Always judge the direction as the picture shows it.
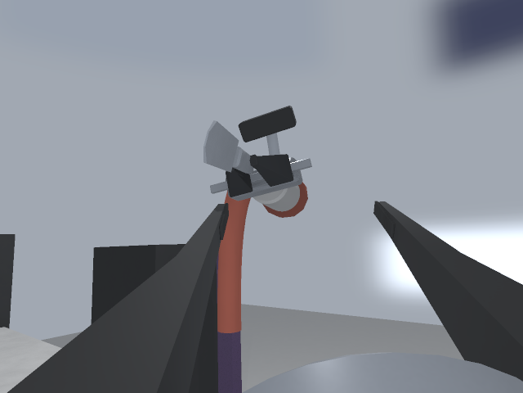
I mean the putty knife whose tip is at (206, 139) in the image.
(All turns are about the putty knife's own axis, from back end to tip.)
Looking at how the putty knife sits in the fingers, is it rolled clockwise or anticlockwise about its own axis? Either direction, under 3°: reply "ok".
Clockwise
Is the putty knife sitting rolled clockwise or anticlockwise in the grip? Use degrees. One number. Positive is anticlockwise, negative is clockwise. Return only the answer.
-28
